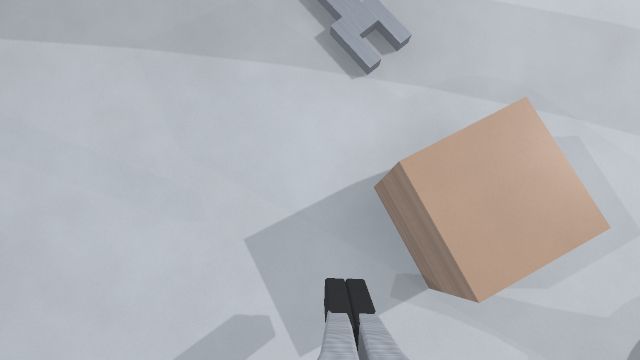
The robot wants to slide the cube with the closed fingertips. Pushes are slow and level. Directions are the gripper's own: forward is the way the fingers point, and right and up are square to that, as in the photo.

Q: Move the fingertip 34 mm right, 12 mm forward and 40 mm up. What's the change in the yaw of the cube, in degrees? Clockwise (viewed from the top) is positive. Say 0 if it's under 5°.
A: 23

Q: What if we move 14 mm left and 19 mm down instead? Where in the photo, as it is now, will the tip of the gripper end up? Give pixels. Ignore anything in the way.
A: (307, 337)
